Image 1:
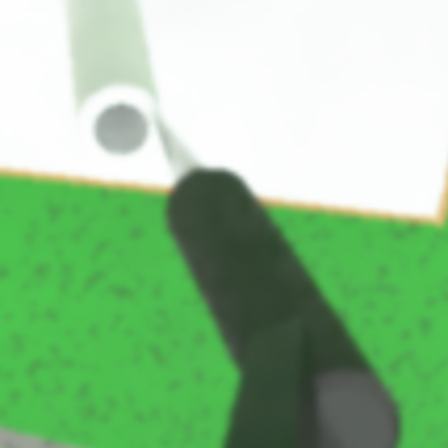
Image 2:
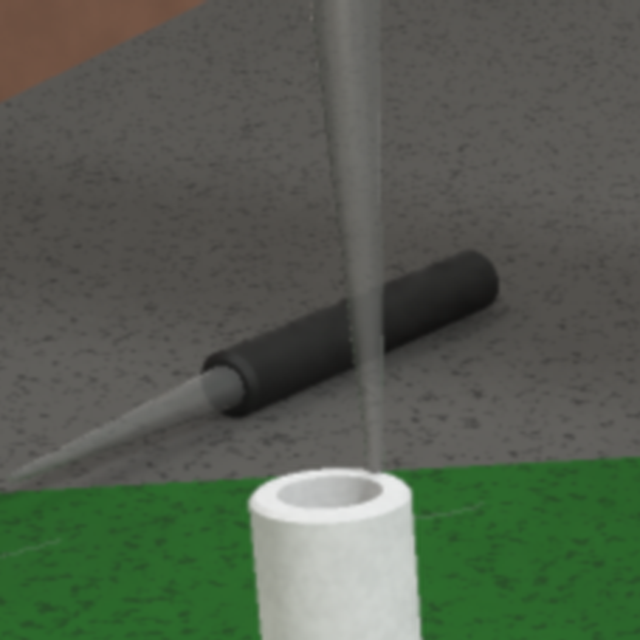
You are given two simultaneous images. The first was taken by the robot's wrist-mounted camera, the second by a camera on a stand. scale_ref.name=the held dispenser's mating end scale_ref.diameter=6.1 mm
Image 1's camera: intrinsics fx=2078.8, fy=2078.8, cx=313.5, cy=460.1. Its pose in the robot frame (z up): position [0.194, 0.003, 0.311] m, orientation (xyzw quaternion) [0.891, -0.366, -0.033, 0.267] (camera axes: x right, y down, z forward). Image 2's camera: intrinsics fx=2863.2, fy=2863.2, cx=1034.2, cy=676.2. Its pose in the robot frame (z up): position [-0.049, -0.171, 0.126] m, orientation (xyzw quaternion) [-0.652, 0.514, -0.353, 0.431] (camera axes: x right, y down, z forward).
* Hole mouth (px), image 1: (121, 129)
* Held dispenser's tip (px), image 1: (155, 114)
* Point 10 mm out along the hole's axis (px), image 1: (125, 159)
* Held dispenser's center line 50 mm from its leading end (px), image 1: (214, 217)
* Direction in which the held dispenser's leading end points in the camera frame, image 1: [-0.20, -0.37, 0.91]
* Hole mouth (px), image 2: (330, 492)
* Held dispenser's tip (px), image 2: (376, 471)
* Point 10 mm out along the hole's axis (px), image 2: (319, 360)
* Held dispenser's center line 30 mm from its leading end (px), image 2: (348, 62)
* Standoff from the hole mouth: 0.2 mm
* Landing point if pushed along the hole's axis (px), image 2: (376, 474)
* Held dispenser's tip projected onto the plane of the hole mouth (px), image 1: (155, 113)
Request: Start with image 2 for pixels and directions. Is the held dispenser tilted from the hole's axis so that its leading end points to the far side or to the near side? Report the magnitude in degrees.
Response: Near side, 9°
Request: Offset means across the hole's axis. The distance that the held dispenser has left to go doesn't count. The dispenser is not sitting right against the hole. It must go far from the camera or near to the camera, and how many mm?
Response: Near to the camera, by 3.5 mm.
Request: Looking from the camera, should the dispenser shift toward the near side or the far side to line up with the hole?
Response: Near side
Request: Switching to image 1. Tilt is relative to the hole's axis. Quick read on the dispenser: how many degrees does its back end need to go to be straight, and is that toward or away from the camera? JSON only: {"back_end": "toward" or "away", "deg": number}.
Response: {"back_end": "away", "deg": 8}
